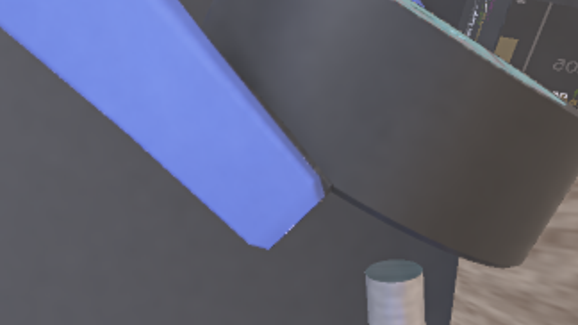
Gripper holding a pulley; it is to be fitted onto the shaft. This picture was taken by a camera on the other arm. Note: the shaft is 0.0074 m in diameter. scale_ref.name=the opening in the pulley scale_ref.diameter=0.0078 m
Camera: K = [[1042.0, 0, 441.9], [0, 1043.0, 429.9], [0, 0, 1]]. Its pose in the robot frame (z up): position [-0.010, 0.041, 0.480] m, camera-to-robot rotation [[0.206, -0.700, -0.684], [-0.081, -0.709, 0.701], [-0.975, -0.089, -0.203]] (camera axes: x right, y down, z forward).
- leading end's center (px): (359, 165)
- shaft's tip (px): (394, 270)
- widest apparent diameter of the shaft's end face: 58 px
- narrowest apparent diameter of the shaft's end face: 23 px
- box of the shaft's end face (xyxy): [365, 259, 422, 282]
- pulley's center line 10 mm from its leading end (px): (400, 91)
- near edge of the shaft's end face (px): (395, 282)
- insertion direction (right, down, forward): [0.03, 0.85, 0.53]
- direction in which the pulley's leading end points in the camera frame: [-0.51, 0.79, 0.34]
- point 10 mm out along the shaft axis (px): (389, 194)
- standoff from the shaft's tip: 13 mm
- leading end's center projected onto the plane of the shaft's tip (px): (366, 267)
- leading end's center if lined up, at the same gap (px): (388, 167)
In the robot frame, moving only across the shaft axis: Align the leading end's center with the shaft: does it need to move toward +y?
no
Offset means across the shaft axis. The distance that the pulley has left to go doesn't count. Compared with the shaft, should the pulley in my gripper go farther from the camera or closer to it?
It should go closer to the camera.
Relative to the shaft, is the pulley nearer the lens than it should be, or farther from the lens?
Farther
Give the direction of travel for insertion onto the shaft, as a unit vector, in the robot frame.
[-0.95, -0.23, -0.21]
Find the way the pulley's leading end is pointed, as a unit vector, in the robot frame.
[-0.89, -0.28, 0.36]
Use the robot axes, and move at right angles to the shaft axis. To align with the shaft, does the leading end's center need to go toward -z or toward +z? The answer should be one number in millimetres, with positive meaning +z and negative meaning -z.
-3
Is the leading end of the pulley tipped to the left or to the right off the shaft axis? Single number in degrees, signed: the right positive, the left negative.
-33
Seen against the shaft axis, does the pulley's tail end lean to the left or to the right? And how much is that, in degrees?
33° right
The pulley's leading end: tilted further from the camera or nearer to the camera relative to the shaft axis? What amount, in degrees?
6° nearer
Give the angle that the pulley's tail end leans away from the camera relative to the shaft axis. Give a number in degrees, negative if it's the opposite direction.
6
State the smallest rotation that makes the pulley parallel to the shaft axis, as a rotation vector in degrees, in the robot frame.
[9, -32, -4]
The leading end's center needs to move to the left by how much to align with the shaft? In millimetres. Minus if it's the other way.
-3
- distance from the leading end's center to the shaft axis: 4 mm
